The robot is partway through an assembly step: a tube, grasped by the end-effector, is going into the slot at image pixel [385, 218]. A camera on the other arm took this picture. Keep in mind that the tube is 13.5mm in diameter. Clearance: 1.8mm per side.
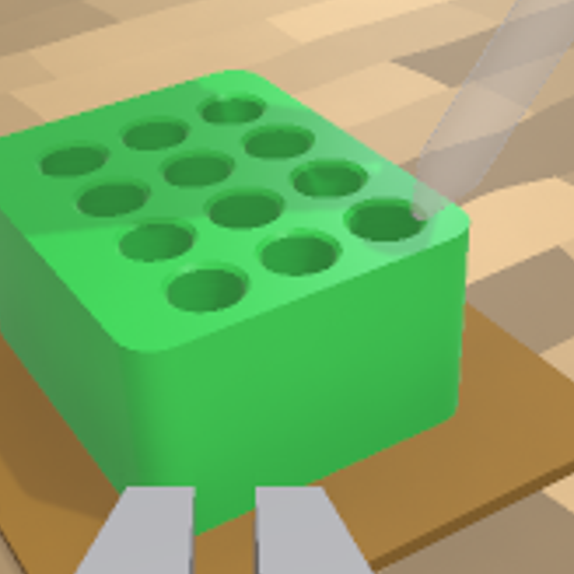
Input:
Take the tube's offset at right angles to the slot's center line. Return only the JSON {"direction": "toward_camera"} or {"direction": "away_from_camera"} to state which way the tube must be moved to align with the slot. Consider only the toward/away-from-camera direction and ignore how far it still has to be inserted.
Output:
{"direction": "away_from_camera"}
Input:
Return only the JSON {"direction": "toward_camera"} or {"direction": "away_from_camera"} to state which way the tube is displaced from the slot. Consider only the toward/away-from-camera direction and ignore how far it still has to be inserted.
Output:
{"direction": "toward_camera"}
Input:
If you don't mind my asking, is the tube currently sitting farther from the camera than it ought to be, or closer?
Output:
closer
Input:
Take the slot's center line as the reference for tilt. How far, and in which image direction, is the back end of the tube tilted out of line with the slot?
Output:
30° to the right
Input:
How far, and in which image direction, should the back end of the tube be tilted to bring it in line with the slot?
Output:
30° to the left
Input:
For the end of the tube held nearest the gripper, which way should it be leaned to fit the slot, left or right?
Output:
left
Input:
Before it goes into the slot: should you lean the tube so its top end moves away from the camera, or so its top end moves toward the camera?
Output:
toward
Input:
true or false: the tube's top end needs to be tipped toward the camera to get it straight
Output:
true
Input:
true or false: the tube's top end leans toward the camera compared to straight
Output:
false
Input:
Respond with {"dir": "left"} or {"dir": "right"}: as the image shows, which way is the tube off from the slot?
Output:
{"dir": "right"}
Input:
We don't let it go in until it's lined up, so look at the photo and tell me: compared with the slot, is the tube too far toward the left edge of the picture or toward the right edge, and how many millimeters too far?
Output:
Toward the right edge, 7.1 mm
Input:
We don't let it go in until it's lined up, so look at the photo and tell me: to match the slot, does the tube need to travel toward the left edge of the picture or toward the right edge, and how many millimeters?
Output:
Toward the left edge, 7.1 mm
